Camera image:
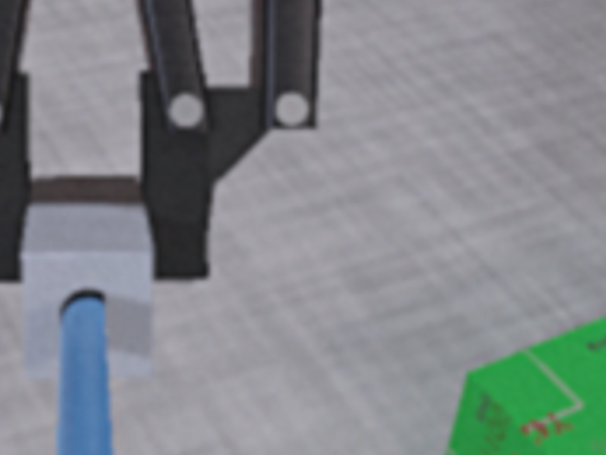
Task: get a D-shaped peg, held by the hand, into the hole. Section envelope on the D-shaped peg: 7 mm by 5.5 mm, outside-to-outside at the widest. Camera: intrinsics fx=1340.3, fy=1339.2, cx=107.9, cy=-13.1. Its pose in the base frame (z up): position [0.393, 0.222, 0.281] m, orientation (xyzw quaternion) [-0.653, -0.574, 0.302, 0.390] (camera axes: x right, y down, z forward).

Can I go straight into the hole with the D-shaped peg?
Yes. It's lined up and straight, so guide it straight in.

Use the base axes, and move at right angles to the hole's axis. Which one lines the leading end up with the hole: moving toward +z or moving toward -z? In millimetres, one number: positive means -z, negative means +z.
0

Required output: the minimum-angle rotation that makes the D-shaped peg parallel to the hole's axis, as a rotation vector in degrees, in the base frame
[0, 0, 0]

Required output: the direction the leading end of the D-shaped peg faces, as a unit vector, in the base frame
[-0.89, 0.14, -0.44]

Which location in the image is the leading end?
(88,325)

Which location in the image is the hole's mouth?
(88,317)

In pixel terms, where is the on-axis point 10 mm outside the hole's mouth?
(88,344)

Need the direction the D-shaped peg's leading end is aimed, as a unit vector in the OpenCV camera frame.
[-0.02, -0.09, 1.00]

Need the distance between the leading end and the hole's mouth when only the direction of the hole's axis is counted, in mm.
3 mm

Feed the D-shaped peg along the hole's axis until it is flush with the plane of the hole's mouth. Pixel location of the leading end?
(88,317)

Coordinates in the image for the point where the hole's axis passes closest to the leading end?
(88,325)

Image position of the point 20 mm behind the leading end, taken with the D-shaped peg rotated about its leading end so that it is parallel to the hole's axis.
(89,386)
